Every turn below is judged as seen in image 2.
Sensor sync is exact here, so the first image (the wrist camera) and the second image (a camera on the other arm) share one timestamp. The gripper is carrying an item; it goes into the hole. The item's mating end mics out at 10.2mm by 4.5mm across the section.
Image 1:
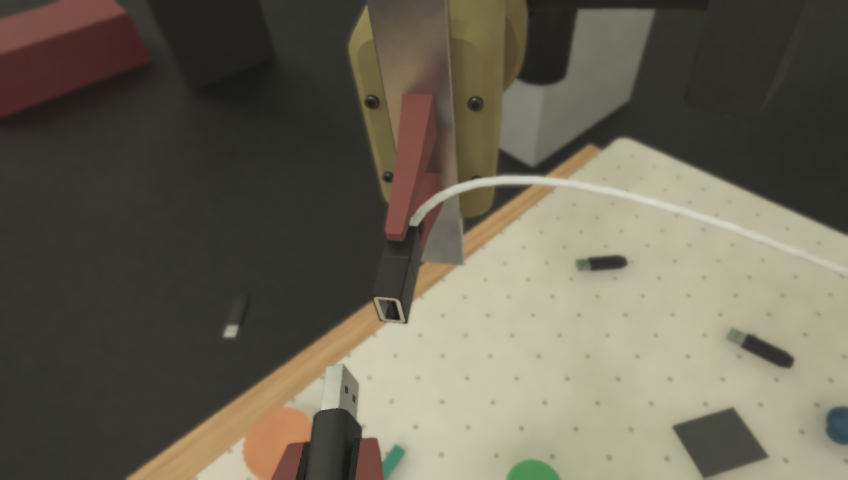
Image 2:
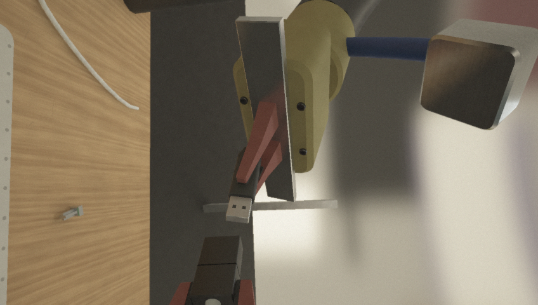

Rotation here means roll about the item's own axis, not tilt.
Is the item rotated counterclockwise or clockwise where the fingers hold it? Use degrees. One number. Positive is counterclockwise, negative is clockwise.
-10
